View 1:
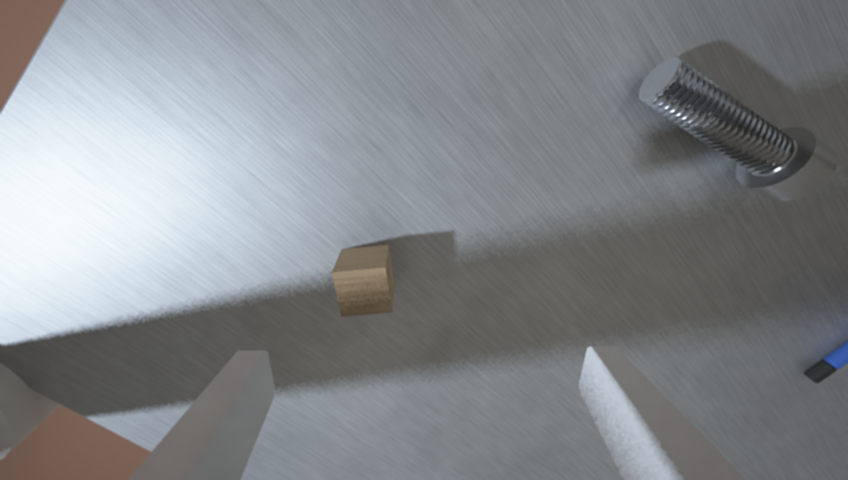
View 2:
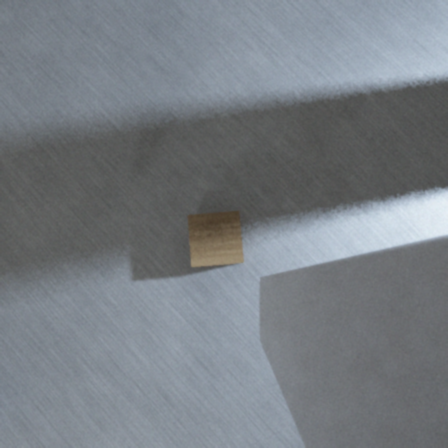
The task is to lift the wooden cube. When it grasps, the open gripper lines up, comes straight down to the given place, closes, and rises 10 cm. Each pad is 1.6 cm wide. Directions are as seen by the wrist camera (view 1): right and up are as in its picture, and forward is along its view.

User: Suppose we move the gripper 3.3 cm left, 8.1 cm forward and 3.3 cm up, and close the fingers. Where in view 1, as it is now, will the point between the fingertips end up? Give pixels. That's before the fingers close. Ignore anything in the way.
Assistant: [359, 244]

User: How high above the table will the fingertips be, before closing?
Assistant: 1.7 cm

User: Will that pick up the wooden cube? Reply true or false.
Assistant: false

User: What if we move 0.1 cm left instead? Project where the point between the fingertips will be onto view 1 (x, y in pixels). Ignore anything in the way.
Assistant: [427, 368]

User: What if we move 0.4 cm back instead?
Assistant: [429, 372]

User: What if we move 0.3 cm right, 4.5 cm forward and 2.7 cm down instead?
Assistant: [433, 396]

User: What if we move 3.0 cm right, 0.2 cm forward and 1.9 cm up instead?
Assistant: [537, 298]
